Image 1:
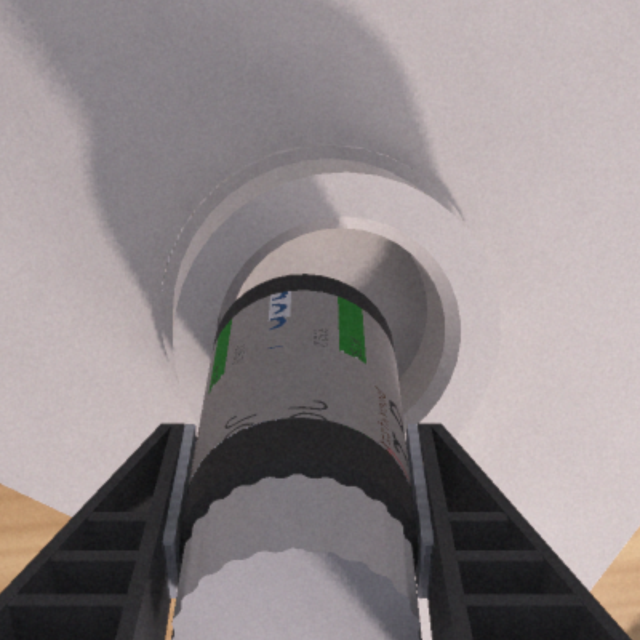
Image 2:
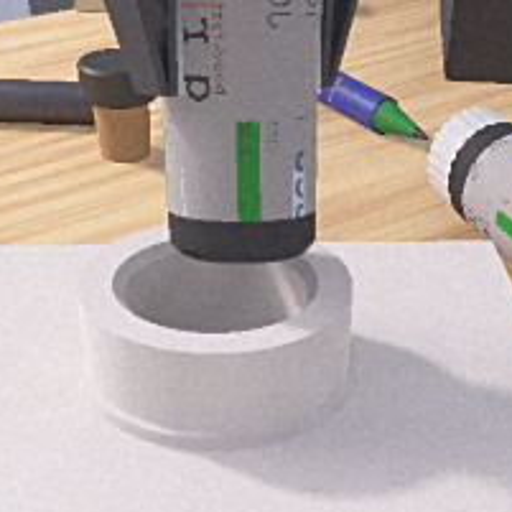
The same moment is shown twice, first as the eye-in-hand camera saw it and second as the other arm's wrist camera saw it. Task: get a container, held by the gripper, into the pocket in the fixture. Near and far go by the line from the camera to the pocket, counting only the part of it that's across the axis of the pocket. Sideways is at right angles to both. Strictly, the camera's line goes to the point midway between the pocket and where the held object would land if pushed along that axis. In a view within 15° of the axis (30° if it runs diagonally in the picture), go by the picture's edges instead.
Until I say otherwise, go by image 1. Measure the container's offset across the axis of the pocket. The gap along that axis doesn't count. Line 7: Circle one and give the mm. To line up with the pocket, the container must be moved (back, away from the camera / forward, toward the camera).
Back, away from the camera, 2.6 mm
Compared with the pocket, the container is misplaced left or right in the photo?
Left
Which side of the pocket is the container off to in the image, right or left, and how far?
Left, 5.5 mm
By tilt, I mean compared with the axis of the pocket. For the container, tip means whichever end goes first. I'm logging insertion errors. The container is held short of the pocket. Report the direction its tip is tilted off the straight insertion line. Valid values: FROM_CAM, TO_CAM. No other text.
TO_CAM
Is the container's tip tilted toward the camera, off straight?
Yes.
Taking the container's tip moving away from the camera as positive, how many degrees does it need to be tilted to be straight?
8.1°
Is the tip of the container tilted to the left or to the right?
The tip is tilted to the right.
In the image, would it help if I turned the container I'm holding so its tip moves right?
No
